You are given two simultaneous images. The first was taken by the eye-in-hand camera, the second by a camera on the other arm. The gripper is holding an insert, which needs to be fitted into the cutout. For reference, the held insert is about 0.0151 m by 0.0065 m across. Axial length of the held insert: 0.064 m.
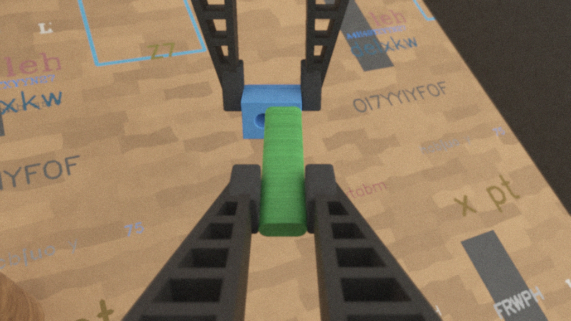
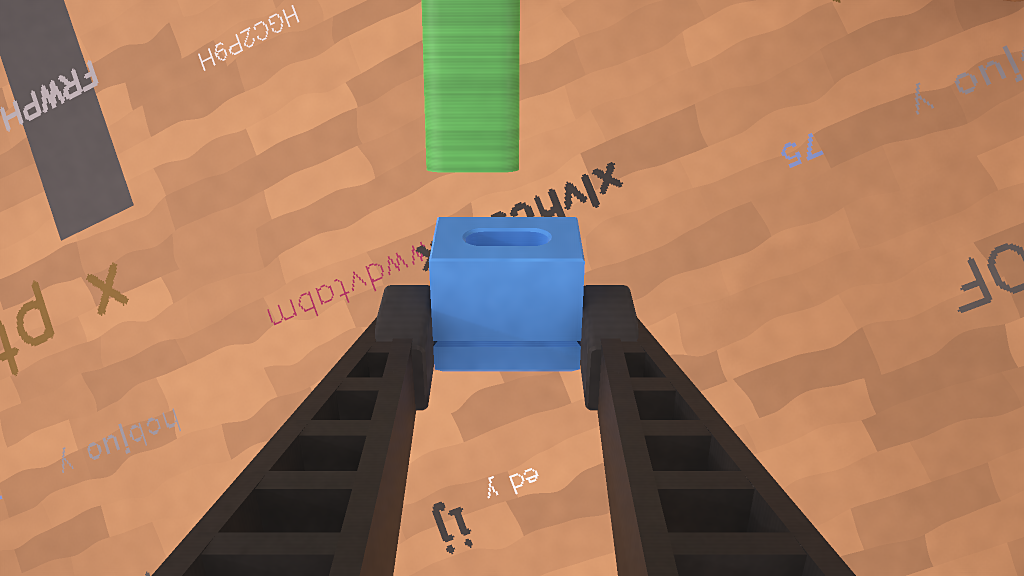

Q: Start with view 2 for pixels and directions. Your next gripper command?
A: Swing the insert's tail end 11° toward the camera, pivoting on its tip. Shift the insert 5.8 mm right and 11.4 mm away from the camera. Then guide it straight in.
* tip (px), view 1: (283, 112)
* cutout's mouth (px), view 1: (271, 121)
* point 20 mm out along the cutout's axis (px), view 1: (270, 140)
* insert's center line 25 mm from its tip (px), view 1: (283, 150)
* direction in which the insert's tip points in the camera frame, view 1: [0.00, -0.65, 0.76]
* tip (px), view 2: (472, 169)
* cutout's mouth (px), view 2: (507, 236)
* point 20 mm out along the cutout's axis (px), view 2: (506, 132)
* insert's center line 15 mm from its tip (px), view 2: (471, 74)
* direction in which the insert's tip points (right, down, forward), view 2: [0.00, 0.95, 0.30]
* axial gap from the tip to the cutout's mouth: 17.6 mm
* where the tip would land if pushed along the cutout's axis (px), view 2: (475, 265)
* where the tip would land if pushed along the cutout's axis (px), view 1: (283, 97)
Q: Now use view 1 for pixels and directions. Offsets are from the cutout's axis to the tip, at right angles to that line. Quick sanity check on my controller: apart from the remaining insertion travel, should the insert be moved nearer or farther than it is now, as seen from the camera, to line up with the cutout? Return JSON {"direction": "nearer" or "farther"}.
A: {"direction": "farther"}
